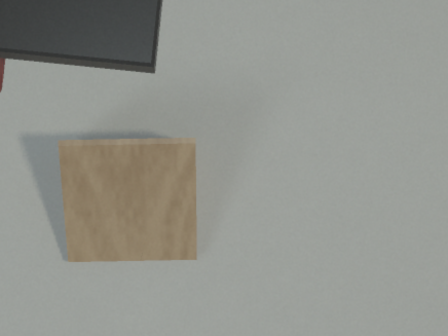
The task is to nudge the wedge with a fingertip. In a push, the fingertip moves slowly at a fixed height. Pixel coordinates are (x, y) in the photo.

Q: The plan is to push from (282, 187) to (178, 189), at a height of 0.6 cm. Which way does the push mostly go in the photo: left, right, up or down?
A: left

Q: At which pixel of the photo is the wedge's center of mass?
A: (130, 187)

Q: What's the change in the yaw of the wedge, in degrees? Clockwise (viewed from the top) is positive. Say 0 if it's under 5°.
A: 0
